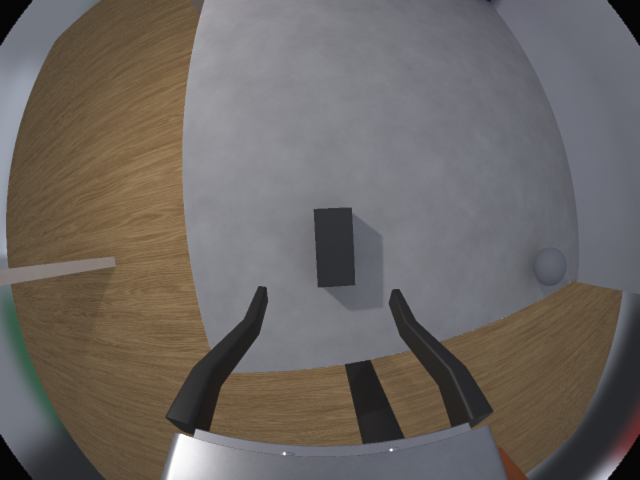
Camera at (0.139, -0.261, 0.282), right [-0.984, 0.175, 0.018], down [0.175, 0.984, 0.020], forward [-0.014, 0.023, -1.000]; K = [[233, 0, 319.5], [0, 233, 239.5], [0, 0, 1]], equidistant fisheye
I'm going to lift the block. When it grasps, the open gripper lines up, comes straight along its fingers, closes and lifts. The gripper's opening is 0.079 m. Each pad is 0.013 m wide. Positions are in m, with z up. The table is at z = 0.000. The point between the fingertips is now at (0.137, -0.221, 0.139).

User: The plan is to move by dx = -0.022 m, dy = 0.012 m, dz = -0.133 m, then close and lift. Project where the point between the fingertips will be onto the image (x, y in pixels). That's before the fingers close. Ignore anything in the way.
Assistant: (342, 273)

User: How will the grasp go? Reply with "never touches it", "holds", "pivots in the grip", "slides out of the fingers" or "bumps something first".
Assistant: holds
